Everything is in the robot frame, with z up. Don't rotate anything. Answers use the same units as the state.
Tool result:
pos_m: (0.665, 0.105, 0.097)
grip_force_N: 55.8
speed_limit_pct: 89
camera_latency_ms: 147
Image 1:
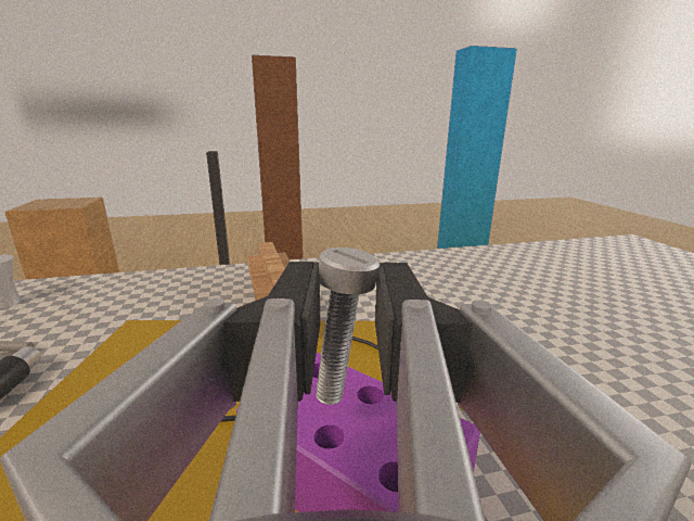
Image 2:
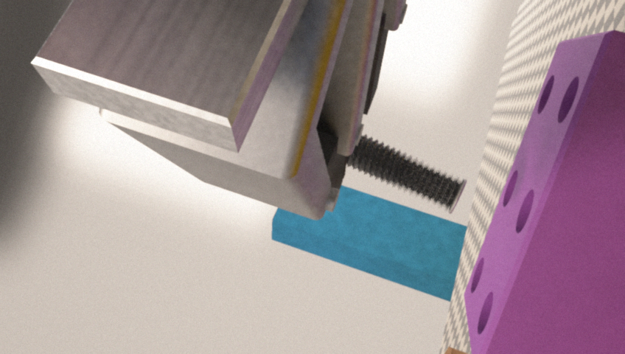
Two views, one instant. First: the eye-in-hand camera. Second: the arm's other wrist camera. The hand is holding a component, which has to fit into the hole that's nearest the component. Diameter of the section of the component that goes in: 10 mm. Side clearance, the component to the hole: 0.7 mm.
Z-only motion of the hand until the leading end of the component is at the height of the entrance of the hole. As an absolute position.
(0.665, 0.105, 0.081)
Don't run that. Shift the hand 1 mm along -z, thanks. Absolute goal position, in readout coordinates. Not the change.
(0.665, 0.105, 0.096)
